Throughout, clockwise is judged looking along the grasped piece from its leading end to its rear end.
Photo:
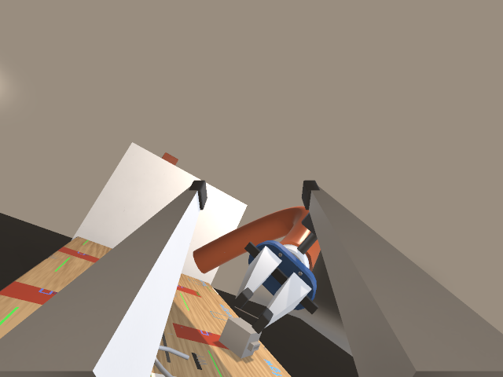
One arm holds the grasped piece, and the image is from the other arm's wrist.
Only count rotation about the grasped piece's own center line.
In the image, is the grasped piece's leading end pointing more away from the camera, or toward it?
toward
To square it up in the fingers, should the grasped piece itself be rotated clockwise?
yes
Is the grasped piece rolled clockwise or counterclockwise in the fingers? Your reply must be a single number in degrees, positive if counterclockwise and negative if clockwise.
19.4
